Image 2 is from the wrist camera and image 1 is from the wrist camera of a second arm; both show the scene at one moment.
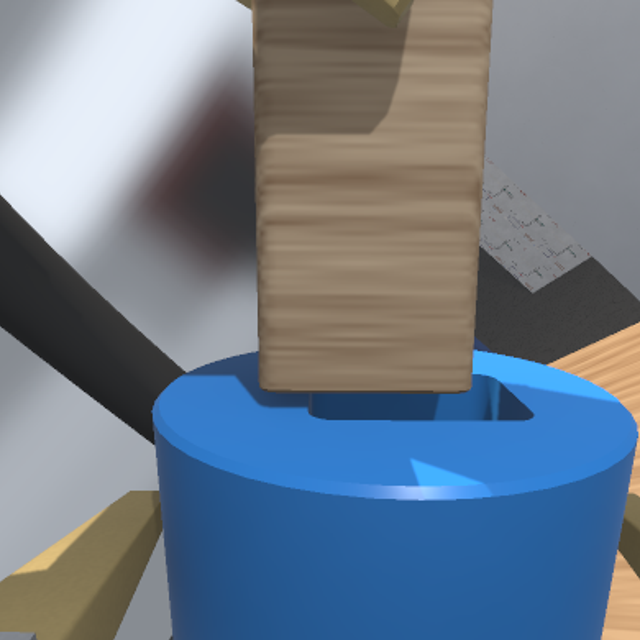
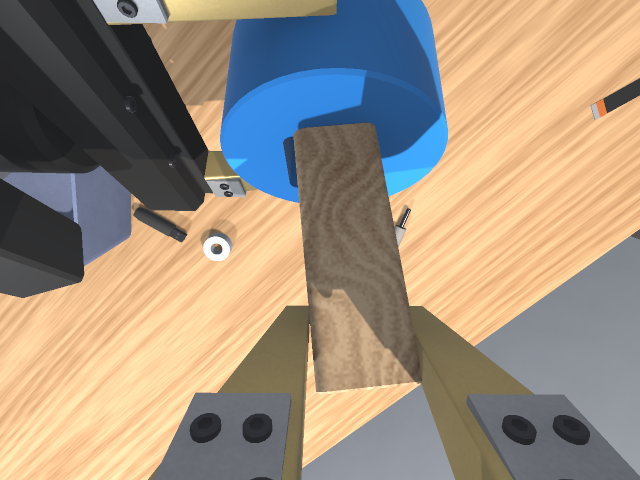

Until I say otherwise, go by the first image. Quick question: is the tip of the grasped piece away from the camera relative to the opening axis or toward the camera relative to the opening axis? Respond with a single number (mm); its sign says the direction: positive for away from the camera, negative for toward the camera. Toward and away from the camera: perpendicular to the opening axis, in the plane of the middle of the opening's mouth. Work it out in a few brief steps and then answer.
The first image: tip at [361, 379], opening at [411, 393]
The second image: tip at [332, 155], opening at [322, 165]
Let g be the gap along the axis, d the offset away from the first image's camera, and s the offset to the right in the first image
s ≈ -8.9 mm
In the first image it looks 2.1 mm out along the axis: 0.96 g + 0.29 d + 0.01 s = 2.1
In the second image it looks 3.6 mm across the axis (right is positive): 0.99 d - 0.11 s = 3.6
Solving: g = 1.5 mm, d = 2.6 mm
Answer: 2.6
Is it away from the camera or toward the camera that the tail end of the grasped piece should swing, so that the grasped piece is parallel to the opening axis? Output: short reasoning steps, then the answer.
If it were straight, the grasped piece would be seen about 74° from end-on
It's seen about 80° from end-on
Its tail end leans 80 - 74 = 6° away from the camera, so its tip points toward the camera
Answer: toward
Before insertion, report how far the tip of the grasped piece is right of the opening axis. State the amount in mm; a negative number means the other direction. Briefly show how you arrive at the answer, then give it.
Tip at [361, 379], opening at [411, 393]
Gap along the axis ≈ 1.5 mm
Pushed straight in, it lands at [361, 387]
Its miss has a component of 50.7 px left
Scale that way ≈ 5.69 px/mm
Offset = 50.7 / 5.69 = 8.9 mm
Answer: -8.9
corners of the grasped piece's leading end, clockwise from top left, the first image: [274, 368], [440, 369], [472, 393], [260, 392]
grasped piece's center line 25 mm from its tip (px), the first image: [363, 234]
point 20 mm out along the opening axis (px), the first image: [417, 276]
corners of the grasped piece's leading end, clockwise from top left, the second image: [294, 128], [375, 121], [362, 176], [300, 182]
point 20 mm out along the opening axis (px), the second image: [322, 213]
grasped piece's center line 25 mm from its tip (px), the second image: [341, 220]
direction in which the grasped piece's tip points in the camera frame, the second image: [-0.10, -0.94, 0.34]
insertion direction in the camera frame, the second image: [0.00, -0.94, 0.34]
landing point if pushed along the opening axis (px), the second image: [332, 152]
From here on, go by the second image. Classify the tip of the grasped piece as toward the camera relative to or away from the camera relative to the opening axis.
toward
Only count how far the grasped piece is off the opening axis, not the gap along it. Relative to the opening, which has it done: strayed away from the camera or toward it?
toward
